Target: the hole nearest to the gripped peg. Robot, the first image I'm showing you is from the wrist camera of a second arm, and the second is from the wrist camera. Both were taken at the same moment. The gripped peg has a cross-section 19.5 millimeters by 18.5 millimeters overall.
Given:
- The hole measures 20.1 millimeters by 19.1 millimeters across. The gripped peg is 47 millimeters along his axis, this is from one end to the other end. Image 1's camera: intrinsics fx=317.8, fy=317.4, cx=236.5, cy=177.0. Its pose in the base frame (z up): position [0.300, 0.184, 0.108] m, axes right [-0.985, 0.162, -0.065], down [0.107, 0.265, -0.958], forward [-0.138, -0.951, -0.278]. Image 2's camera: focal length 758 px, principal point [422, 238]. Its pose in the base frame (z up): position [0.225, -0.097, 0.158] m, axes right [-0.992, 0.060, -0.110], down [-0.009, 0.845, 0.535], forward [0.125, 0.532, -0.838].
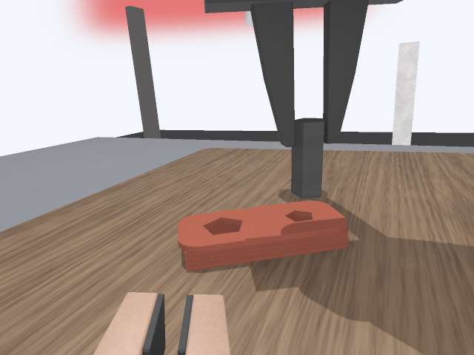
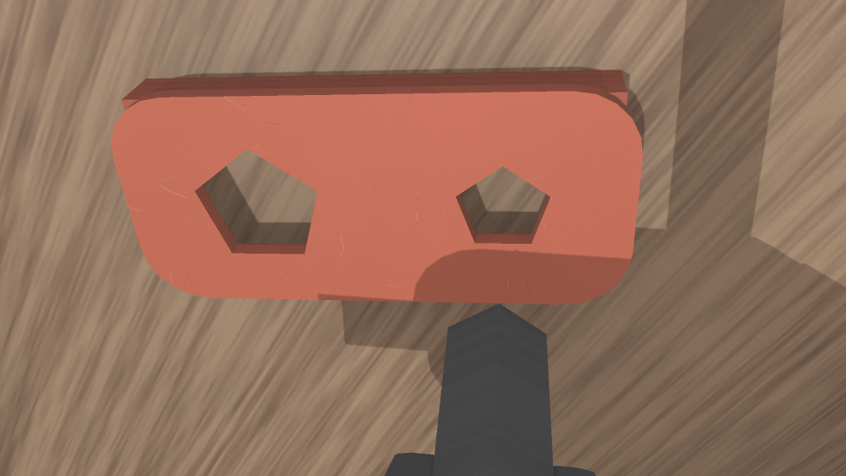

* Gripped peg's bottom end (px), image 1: [307, 193]
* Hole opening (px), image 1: [299, 215]
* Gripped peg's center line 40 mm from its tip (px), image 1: [309, 130]
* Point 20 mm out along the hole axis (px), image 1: [299, 189]
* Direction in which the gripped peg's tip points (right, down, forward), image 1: [0.05, 0.95, 0.32]
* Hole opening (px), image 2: [502, 210]
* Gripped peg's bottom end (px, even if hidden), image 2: [496, 339]
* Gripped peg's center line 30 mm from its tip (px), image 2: [492, 460]
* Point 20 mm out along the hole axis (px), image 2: [500, 262]
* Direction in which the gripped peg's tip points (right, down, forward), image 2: [0.10, -0.57, 0.81]
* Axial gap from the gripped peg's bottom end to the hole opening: 22.5 mm
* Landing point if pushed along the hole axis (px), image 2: [499, 275]
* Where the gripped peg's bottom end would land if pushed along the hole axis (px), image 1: [307, 226]
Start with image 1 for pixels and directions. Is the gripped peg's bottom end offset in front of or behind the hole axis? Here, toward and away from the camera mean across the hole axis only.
In front
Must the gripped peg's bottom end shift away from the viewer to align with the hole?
Yes
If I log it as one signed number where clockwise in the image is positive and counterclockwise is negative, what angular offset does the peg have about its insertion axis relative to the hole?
4°
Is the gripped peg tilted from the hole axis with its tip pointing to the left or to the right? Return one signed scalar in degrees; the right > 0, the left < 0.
-1
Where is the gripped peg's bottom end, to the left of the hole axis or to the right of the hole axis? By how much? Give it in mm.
Right, 5.1 mm
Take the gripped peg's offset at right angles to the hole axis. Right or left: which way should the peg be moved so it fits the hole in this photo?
left
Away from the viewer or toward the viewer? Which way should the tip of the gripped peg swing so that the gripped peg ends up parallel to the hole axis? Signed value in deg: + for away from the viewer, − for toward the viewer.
-2
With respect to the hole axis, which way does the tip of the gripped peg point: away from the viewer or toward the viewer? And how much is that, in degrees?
Away, 2°
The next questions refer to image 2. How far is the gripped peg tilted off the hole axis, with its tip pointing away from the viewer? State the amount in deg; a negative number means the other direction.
-3
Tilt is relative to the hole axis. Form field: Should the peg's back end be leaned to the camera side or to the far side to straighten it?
The back end should be leaned 3° to the camera side.
